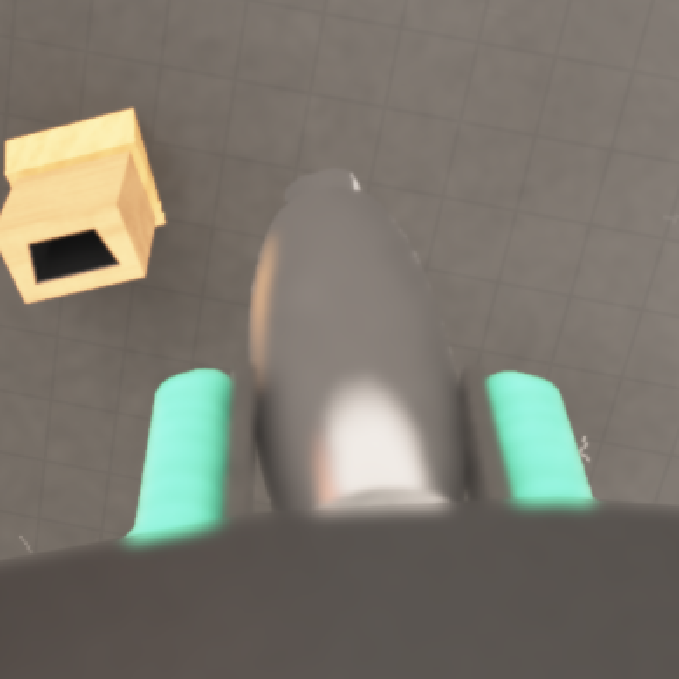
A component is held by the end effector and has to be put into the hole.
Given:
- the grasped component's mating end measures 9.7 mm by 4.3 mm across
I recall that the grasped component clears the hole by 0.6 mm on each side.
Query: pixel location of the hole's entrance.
[69, 255]

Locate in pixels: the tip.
[320, 180]

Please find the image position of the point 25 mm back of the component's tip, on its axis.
[337, 296]

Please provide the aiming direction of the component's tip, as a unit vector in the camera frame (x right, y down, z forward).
[-0.04, -0.62, 0.78]

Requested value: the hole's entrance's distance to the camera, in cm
14.1 cm

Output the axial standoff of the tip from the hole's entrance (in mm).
1.6

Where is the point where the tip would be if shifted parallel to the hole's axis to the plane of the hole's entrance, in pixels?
[319, 174]

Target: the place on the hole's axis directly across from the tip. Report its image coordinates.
[67, 262]

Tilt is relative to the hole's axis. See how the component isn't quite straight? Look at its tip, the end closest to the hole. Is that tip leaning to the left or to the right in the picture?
Left

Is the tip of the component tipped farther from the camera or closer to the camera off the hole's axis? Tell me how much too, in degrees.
1 deg farther

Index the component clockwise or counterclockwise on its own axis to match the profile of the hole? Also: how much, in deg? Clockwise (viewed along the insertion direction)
0 deg

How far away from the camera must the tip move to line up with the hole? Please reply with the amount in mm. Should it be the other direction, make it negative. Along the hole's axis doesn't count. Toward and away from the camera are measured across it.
16.6

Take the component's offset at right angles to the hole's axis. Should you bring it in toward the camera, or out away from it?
Out away from it

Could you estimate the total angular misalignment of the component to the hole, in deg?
3
